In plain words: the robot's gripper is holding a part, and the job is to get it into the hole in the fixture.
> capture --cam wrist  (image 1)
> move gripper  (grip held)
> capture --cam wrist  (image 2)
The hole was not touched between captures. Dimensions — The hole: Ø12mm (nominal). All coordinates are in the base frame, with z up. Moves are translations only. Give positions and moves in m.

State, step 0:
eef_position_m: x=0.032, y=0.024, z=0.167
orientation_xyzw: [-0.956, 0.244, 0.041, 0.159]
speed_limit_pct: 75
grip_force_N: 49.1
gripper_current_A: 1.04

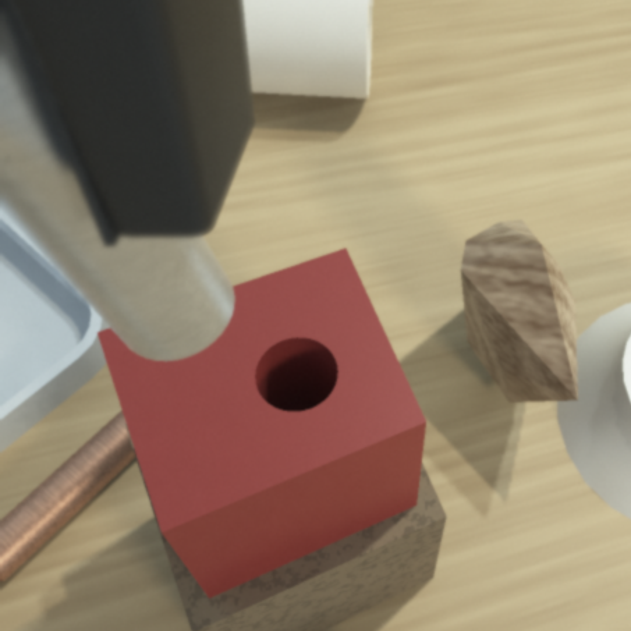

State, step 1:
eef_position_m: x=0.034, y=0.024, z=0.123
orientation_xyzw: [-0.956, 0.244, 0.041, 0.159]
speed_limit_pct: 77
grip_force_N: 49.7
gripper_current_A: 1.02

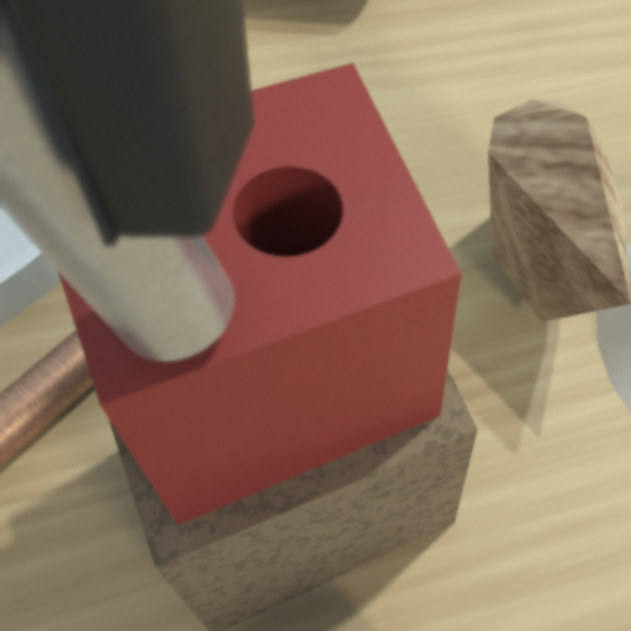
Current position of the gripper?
x=0.034, y=0.024, z=0.123
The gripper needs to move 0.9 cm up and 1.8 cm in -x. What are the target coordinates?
x=0.016, y=0.024, z=0.132
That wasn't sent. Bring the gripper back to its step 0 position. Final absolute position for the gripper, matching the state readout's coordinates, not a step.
x=0.032, y=0.024, z=0.167
